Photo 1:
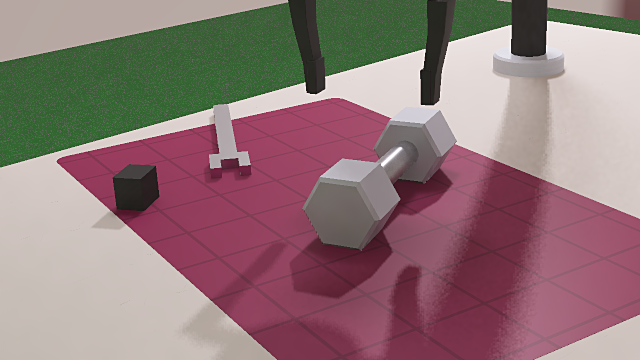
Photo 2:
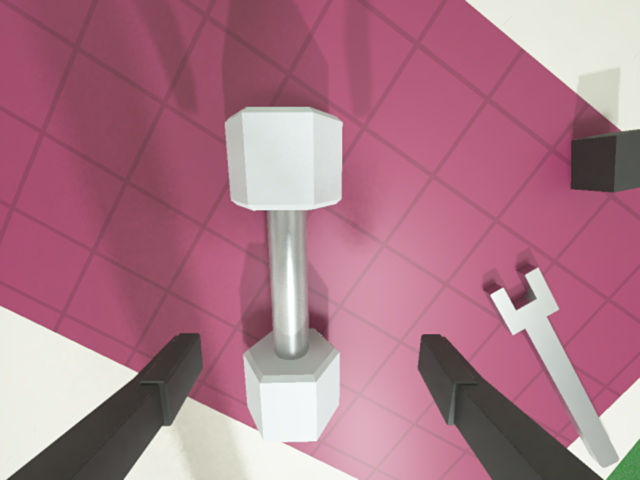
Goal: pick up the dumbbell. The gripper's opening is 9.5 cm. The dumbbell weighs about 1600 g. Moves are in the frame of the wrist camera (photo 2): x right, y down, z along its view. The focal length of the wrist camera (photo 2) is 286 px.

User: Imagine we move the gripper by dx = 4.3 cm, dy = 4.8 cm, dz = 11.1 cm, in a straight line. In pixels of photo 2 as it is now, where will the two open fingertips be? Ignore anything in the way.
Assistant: [310, 357] and [424, 357]

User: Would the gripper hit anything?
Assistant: Yes.
